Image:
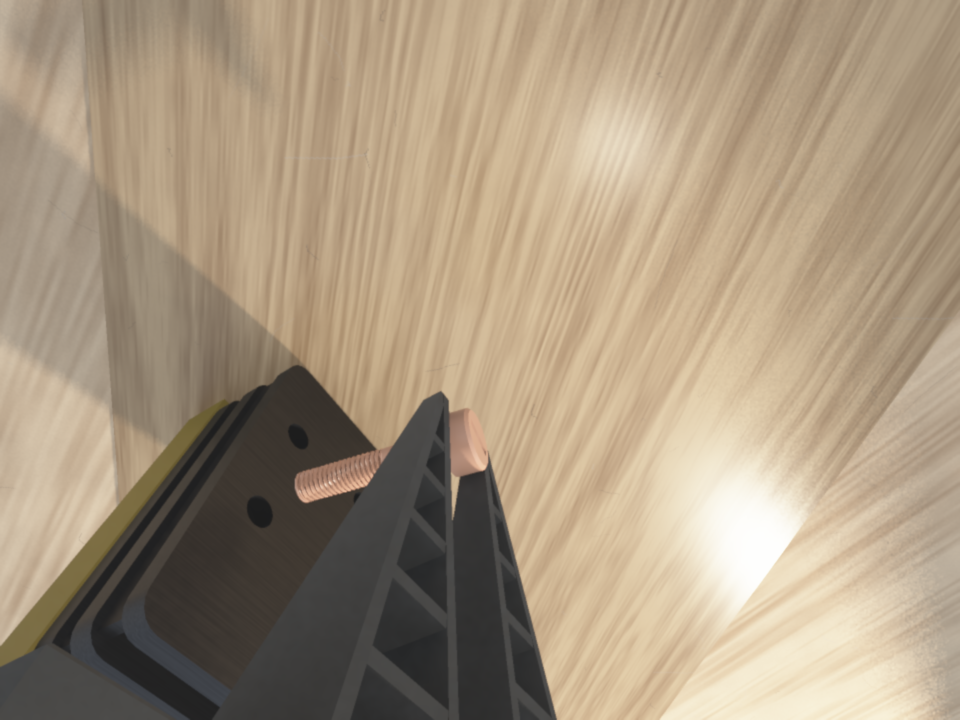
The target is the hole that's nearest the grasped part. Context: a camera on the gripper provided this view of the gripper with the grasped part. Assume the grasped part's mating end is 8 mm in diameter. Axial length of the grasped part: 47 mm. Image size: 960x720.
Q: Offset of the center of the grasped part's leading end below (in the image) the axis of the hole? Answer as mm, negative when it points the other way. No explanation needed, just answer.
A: -1
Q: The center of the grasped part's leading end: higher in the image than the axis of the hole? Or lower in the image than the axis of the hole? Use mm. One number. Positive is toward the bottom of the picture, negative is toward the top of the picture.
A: -1
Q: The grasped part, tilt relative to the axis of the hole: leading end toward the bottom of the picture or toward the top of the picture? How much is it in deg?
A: 10 deg up
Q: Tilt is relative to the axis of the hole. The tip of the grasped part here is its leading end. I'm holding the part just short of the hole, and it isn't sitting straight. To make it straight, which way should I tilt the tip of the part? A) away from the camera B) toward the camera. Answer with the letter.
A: A
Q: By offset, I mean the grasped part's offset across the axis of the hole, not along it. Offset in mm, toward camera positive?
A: -1 mm
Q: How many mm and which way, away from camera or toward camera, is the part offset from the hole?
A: 1 mm away from the camera.
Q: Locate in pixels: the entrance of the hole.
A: (260, 511)
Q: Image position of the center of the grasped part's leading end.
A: (303, 487)
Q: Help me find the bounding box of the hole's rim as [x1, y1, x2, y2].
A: [246, 495, 272, 527]
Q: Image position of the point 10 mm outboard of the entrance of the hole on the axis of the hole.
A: (289, 496)
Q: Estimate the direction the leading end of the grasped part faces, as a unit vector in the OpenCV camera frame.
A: [-0.94, 0.29, 0.18]
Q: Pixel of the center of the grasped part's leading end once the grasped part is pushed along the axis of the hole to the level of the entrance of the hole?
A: (261, 508)
